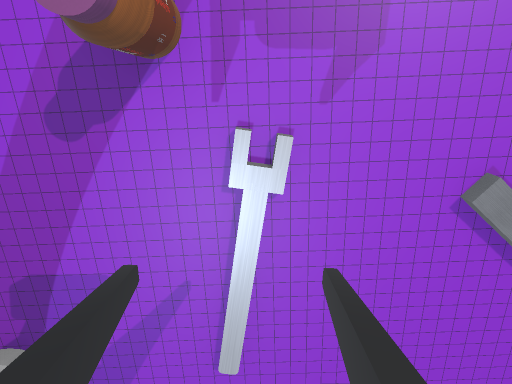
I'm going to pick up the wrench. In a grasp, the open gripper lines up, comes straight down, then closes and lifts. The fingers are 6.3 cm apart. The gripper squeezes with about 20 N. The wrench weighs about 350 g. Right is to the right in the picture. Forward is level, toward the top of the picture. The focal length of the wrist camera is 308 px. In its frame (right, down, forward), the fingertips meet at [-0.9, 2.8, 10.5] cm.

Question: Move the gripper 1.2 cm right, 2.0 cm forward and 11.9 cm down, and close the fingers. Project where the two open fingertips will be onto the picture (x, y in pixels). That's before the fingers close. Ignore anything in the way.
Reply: [213, 148] and [305, 150]

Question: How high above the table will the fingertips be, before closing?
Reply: 0.6 cm

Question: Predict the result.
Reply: It swings in the fingers, since they grip too far from its center of mass.

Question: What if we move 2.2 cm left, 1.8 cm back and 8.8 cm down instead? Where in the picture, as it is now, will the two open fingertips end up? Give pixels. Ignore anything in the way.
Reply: [156, 218] and [256, 220]

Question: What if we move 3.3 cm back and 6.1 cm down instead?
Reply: [184, 262] and [296, 263]
